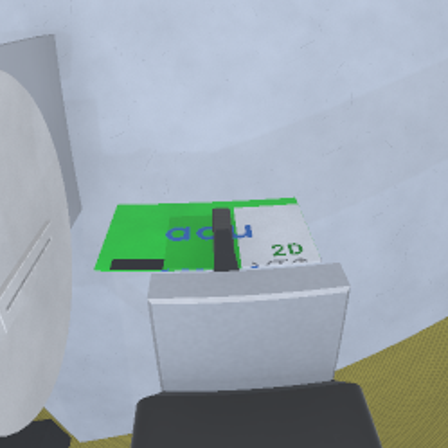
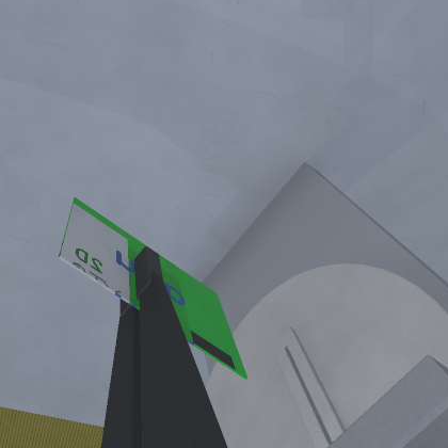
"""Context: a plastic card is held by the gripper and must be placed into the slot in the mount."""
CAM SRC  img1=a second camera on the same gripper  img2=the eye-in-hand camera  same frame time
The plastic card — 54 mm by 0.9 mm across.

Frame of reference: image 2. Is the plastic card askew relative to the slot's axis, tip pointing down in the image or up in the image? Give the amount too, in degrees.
down, 2°
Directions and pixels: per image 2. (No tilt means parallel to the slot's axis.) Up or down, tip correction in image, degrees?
Up 2°
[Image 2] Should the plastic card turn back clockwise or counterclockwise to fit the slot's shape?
clockwise
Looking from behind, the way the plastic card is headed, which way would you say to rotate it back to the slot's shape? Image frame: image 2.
Clockwise.
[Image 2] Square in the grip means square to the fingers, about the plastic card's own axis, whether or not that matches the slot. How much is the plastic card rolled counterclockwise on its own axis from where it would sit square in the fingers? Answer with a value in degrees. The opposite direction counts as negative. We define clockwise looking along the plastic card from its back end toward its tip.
0
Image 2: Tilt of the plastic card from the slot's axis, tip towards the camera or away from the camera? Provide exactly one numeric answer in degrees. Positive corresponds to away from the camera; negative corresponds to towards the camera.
1
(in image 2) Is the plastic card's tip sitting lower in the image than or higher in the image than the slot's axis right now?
higher
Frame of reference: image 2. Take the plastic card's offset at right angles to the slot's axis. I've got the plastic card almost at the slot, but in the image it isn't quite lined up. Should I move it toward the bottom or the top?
bottom
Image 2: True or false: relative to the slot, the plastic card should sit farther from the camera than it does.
False
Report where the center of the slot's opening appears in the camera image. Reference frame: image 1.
[31, 270]
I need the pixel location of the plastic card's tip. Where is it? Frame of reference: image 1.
[106, 234]
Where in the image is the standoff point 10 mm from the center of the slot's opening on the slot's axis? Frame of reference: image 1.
[53, 270]
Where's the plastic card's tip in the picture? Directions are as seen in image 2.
[230, 331]
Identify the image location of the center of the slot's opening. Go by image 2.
[308, 396]
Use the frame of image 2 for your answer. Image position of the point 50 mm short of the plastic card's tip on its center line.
[138, 270]
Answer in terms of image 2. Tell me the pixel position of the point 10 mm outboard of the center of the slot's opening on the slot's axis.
[288, 384]
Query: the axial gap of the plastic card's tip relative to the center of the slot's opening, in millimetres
28.9 mm
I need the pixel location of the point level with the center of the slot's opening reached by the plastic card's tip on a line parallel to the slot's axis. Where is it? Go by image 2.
[281, 362]
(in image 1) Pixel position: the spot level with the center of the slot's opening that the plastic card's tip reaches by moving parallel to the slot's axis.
[44, 235]
